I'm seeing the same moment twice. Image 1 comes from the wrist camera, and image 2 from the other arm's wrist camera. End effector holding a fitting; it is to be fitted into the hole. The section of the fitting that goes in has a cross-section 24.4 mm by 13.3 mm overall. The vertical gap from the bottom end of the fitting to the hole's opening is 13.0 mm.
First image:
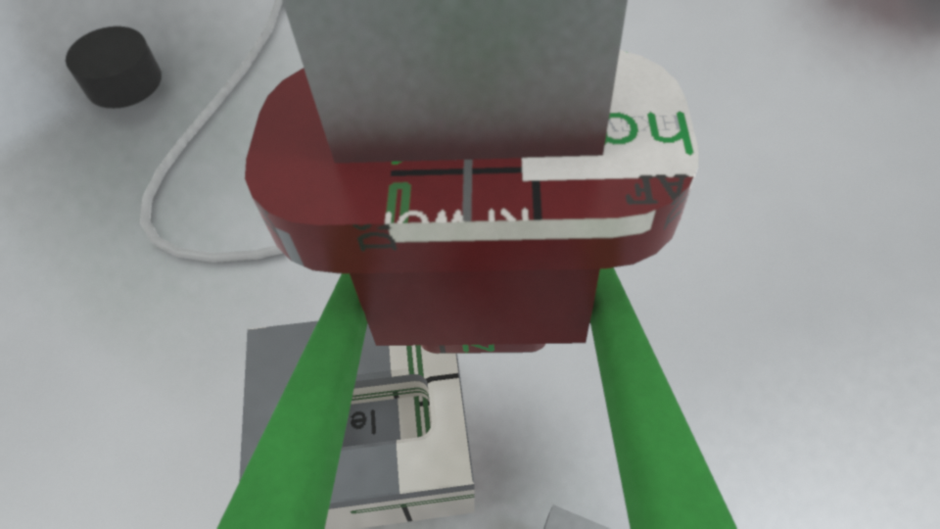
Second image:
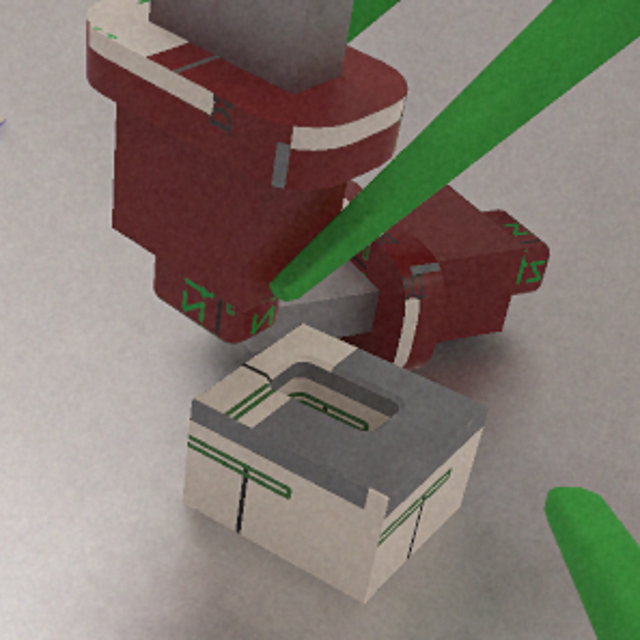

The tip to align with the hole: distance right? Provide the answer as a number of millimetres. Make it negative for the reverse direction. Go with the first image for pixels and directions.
-25

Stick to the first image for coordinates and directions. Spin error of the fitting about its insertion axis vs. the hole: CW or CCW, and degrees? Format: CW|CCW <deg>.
CW 8

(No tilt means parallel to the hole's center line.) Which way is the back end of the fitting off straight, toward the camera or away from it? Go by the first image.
Away from the camera, by 3°.

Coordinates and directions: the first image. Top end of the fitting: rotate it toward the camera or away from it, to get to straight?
Toward

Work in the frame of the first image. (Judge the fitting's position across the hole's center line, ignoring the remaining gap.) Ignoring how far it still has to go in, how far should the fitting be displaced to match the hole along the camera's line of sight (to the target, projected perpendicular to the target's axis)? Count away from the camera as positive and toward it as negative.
-8 mm

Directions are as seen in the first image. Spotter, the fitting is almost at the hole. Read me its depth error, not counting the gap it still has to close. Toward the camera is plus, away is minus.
-8 mm

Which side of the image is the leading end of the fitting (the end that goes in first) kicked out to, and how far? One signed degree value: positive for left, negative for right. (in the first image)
-2°

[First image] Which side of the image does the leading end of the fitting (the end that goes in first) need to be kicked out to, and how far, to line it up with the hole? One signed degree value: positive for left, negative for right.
2°
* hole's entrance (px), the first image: [368, 408]
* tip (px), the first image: [483, 324]
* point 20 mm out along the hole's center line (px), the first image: [353, 370]
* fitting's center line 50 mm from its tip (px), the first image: [469, 139]
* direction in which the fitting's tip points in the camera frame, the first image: [0.06, 0.57, 0.82]
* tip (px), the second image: [213, 307]
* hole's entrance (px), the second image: [334, 391]
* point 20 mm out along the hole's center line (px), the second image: [350, 304]
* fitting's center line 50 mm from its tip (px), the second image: [240, 59]
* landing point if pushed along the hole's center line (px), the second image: [207, 363]
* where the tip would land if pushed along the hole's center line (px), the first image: [482, 351]
